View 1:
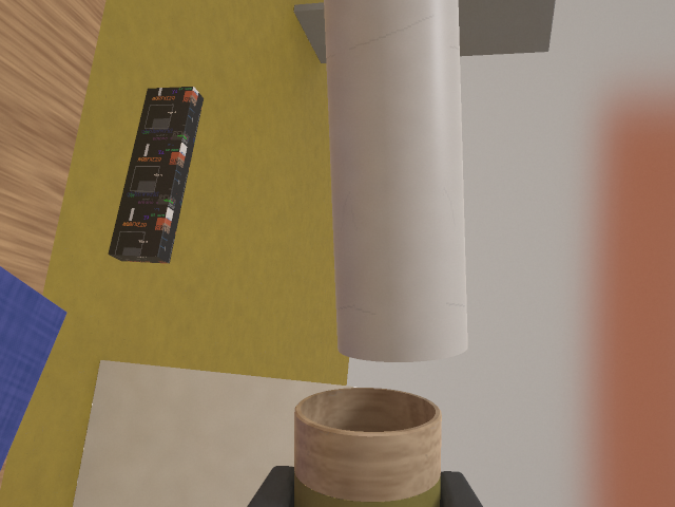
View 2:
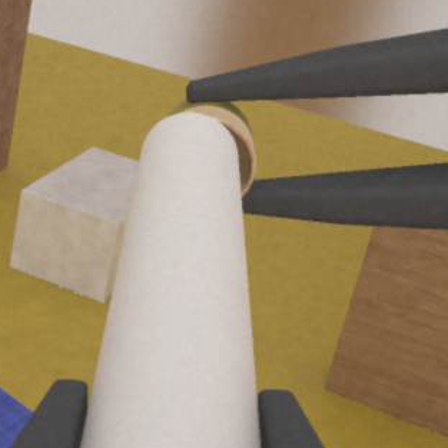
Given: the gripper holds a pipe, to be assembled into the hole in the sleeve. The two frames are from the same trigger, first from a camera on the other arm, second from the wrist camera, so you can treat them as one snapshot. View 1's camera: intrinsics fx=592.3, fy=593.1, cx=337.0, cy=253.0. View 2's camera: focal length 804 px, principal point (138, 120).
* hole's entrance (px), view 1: (367, 407)
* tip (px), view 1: (402, 346)
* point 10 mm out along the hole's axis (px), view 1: (368, 361)
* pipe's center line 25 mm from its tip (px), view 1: (398, 233)
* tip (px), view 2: (189, 157)
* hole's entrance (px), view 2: (205, 165)
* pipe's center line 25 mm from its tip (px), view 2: (187, 195)
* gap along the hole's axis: 0.0124 m
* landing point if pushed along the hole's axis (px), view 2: (190, 143)
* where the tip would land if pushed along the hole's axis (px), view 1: (401, 402)

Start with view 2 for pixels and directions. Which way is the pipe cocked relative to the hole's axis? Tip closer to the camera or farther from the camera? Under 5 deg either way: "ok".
ok

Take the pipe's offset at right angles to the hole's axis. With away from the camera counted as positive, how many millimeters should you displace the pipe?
7.1 mm

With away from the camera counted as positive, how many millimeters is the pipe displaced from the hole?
-7.1 mm

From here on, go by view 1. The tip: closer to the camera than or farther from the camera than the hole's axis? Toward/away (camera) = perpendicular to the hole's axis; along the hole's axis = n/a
farther

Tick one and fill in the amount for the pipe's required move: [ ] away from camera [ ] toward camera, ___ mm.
Toward camera, 4.7 mm
